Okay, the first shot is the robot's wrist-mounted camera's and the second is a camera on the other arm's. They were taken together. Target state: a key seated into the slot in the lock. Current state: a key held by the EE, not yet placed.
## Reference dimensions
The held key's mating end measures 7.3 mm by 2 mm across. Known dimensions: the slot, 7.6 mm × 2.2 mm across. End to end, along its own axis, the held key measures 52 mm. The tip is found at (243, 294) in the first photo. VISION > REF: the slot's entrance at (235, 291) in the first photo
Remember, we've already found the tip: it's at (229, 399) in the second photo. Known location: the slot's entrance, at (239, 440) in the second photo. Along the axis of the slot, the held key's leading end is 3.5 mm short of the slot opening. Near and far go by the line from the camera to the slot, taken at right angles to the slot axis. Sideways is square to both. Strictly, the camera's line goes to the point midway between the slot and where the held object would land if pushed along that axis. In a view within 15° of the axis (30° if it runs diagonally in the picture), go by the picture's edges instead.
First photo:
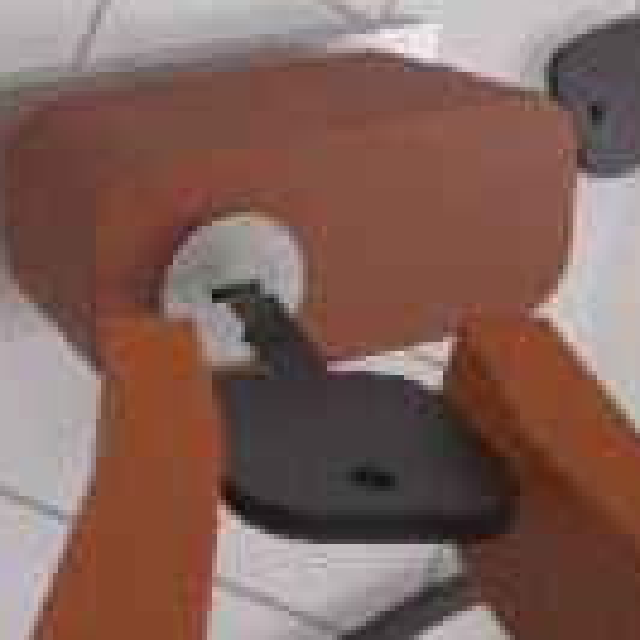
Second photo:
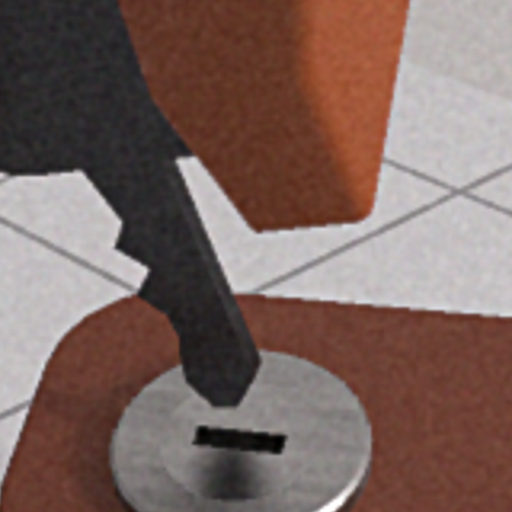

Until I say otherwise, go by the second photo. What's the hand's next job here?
Tilt the key's rear end 15° right and 6° toward the camera, pivoting on its tip. Twist it 5° counterclockwise, as seen from its rear end. Shift the key 0.5 mm right and 1.4 mm toward the camera. Then slide it straight in.
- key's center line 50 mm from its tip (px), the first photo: (387, 517)
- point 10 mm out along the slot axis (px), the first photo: (277, 321)
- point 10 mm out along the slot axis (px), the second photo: (232, 352)
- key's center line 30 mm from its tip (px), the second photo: (91, 93)
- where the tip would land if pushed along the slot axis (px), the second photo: (232, 428)
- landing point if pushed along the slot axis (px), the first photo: (229, 284)
